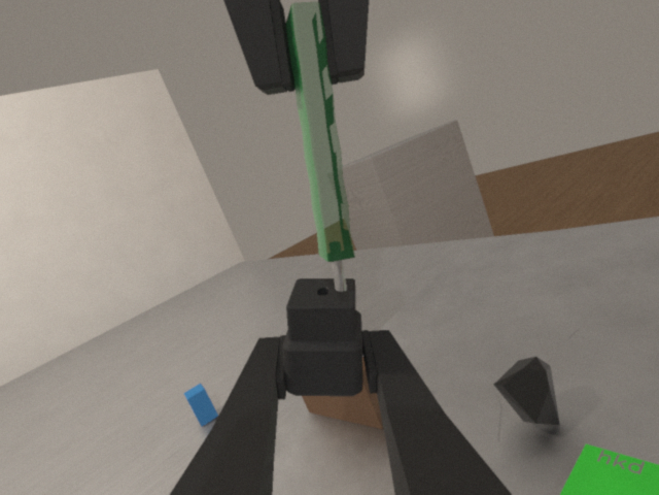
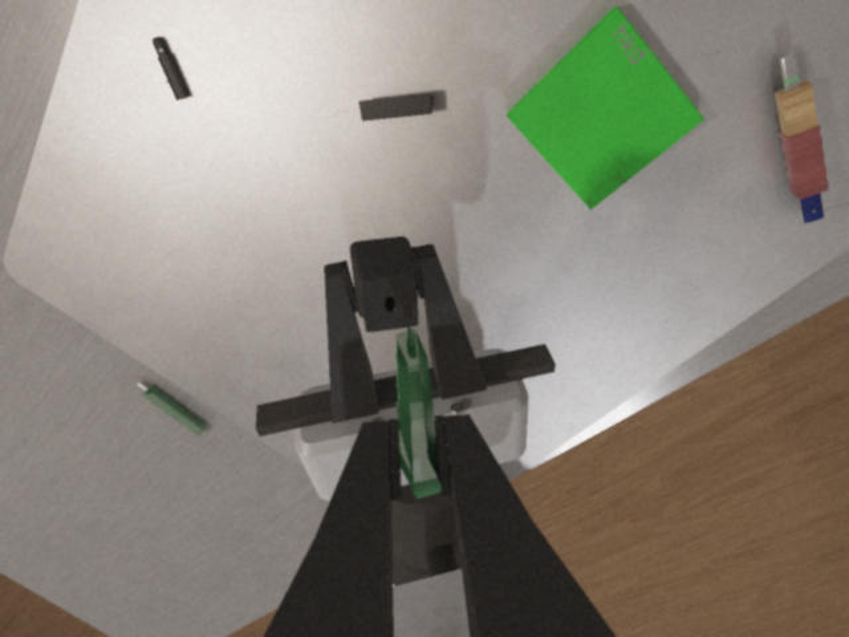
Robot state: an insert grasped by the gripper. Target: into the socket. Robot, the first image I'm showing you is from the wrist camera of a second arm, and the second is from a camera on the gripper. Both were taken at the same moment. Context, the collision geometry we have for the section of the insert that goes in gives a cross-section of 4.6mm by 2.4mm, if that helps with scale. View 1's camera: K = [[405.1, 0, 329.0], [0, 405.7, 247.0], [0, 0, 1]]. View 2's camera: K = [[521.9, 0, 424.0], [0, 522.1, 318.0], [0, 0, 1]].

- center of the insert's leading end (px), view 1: [341, 289]
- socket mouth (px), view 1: [323, 291]
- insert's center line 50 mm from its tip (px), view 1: [307, 54]
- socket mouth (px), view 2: [390, 304]
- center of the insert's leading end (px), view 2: [410, 333]
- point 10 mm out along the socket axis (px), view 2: [395, 323]
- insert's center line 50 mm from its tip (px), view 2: [419, 449]
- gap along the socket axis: 4.0 mm
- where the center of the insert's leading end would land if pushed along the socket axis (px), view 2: [408, 326]
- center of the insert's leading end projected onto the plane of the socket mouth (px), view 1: [341, 305]

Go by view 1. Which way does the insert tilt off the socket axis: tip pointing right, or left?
right

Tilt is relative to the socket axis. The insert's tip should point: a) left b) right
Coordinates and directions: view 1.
a

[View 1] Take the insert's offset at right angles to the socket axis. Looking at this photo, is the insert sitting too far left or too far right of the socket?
It's sitting too far right.

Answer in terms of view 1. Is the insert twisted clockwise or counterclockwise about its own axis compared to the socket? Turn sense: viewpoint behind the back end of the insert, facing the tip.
counterclockwise

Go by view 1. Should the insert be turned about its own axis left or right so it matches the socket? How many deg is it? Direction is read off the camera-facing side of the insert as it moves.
left, 17°

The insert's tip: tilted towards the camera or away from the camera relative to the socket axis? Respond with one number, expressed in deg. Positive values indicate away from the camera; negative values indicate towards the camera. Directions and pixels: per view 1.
-7

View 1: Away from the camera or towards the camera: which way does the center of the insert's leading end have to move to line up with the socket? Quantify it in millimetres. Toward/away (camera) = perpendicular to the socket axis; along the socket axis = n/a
away, 8.6 mm

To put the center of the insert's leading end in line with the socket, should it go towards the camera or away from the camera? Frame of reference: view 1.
away

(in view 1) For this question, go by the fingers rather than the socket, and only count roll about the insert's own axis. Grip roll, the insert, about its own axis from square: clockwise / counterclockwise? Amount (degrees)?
counterclockwise, 17°

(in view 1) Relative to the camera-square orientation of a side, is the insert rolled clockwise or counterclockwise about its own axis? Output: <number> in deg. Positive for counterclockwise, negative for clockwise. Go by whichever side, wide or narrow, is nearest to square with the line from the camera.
13
